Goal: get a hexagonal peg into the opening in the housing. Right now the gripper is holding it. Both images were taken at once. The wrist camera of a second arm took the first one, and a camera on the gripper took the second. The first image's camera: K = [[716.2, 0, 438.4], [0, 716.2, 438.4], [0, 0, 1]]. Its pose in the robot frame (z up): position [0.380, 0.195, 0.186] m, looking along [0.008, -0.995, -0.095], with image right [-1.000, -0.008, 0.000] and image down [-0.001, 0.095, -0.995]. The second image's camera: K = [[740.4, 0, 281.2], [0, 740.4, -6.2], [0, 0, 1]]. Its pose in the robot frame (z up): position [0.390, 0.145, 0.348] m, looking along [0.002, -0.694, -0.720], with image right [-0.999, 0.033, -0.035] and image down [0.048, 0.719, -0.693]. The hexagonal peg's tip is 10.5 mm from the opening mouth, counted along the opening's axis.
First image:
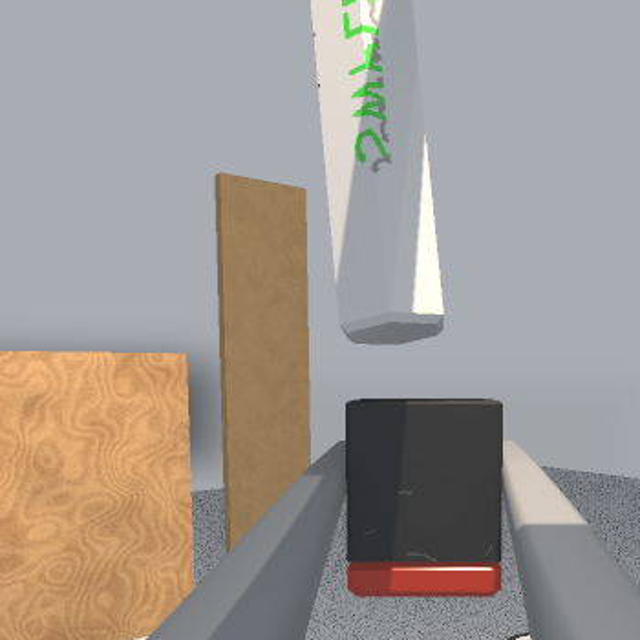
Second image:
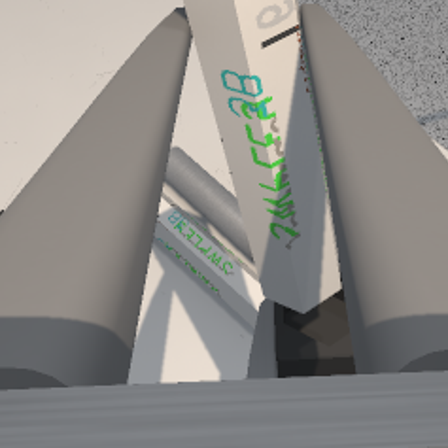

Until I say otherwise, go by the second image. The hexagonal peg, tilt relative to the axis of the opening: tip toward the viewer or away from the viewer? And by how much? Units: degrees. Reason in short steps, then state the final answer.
If it were straight, the hexagonal peg would be seen about 24° from end-on
It's seen about 34° from end-on
Its back end leans 34 - 24 = 10° away from the viewer, so its tip points toward the viewer
So: Toward, 10°
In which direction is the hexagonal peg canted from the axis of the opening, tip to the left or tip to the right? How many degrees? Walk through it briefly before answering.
Tip at (302, 275)
50 mm back along its center line: (266, 108)
If it were straight, that would be at (297, 143)
The difference has a component of 31.7 px to the left
At about 5.88 px/mm, that's 31.7 / 5.88 = 5.4 mm
Its back end leans asin(5.4 / 50) = 6° that way, so its tip points to the right
So: Right, 6°
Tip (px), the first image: (394, 334)
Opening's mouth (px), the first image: (425, 399)
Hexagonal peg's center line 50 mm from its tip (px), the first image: (366, 41)
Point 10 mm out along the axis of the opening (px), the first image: (425, 337)
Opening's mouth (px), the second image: (325, 296)
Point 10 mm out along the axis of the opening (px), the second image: (325, 276)
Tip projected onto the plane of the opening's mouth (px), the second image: (302, 296)
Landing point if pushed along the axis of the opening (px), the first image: (394, 399)
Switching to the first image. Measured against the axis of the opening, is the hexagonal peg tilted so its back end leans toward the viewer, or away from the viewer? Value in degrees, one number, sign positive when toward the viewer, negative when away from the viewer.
-9
